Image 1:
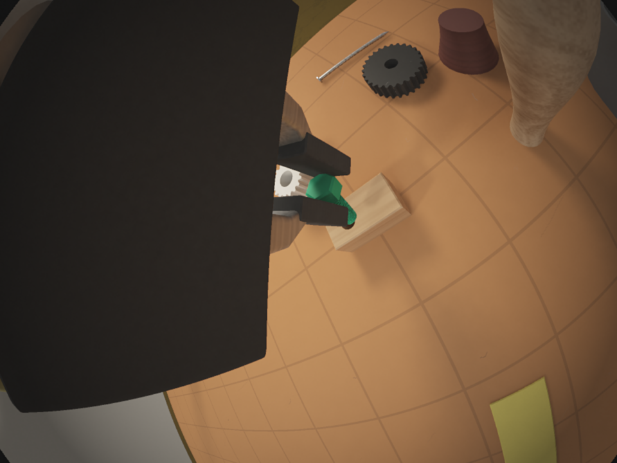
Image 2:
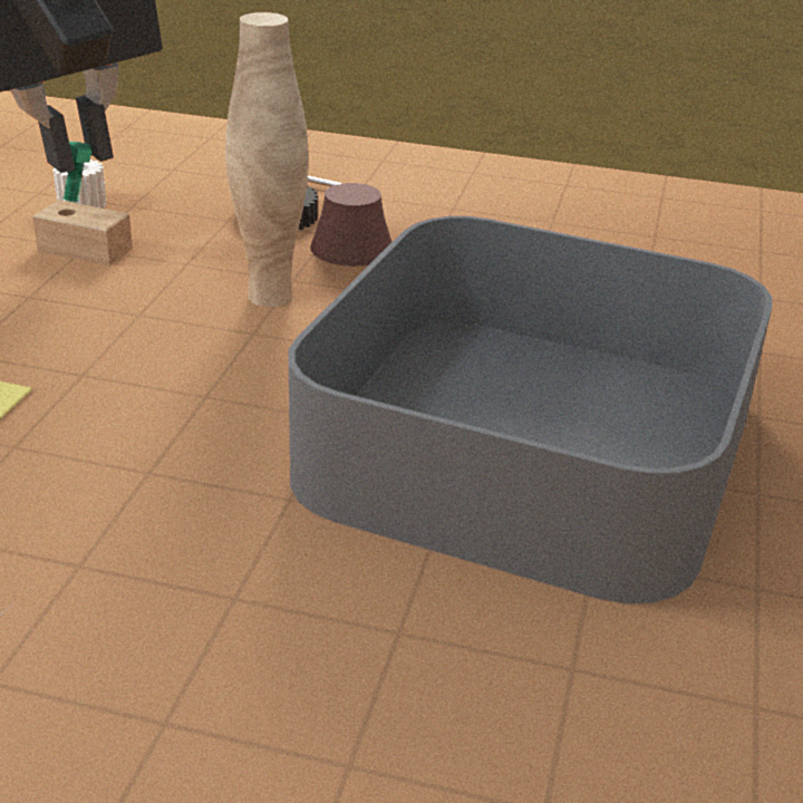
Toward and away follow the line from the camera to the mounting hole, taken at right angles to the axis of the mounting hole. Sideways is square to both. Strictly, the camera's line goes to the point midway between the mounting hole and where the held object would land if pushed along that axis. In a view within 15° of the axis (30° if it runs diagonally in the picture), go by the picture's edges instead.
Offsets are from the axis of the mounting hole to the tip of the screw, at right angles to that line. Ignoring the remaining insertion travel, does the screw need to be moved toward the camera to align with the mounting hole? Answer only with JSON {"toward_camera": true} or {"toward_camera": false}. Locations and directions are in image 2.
{"toward_camera": false}

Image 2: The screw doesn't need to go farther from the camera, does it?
Yes, it does.

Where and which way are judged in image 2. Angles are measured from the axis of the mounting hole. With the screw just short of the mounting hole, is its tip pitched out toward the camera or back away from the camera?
Out toward the camera

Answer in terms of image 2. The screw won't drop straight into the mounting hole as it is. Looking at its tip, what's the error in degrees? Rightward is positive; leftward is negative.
-15.2°

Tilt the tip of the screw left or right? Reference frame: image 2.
Right

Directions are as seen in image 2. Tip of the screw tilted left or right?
Left

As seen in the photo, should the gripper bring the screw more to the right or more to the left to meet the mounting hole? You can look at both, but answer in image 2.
It should bring it more to the left.

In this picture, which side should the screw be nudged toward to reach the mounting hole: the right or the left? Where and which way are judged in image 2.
It should be nudged toward the left.

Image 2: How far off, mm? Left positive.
-3 mm
